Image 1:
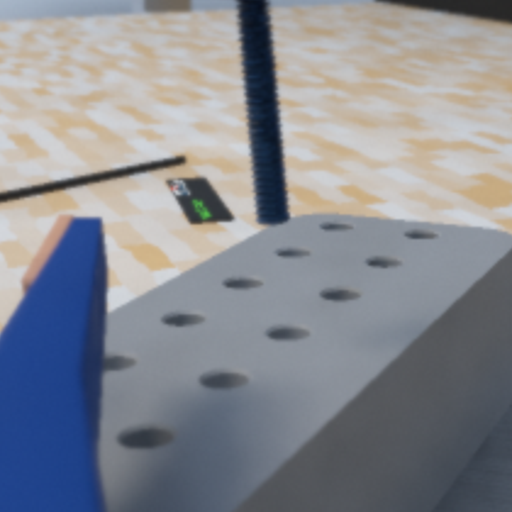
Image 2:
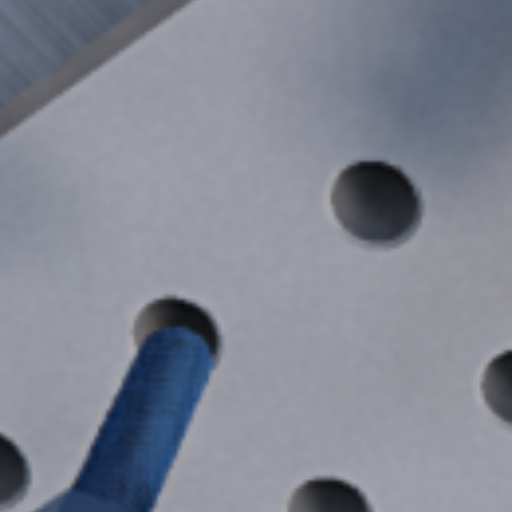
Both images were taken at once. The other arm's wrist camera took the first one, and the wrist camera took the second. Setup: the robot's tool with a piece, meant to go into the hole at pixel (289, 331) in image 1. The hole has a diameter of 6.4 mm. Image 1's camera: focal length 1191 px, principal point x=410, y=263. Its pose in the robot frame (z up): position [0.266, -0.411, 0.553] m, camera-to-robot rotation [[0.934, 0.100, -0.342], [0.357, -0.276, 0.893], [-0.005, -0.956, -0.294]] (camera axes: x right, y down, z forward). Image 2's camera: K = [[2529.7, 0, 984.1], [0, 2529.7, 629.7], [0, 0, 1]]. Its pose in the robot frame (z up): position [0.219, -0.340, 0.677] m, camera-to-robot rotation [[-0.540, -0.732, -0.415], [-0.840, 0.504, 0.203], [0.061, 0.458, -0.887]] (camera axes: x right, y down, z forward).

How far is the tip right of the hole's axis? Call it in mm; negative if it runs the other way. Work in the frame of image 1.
-1.7
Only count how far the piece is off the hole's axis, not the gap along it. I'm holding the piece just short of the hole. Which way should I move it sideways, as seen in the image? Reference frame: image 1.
Right.
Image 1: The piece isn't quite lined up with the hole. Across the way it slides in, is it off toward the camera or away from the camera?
toward
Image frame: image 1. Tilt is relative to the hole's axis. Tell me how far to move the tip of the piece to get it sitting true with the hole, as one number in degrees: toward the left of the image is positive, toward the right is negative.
3°
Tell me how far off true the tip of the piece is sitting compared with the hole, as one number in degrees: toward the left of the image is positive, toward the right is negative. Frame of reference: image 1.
-3°
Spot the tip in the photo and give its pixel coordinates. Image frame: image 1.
x=273, y=220
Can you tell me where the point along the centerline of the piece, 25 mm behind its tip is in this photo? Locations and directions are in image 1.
x=256, y=41
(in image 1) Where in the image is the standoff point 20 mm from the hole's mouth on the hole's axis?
x=284, y=203
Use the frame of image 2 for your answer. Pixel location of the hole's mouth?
x=174, y=339
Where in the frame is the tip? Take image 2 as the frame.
x=176, y=358
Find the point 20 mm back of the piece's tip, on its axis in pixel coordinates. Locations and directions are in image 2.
x=121, y=478
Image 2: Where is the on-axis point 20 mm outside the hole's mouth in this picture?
x=109, y=441
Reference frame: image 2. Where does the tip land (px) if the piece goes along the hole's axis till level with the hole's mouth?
x=233, y=264
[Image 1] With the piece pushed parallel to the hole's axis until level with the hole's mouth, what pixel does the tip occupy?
x=278, y=350
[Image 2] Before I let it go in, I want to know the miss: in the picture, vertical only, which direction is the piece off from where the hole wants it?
Up
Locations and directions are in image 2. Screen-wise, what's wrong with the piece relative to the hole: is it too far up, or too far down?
It's too far up on the screen.
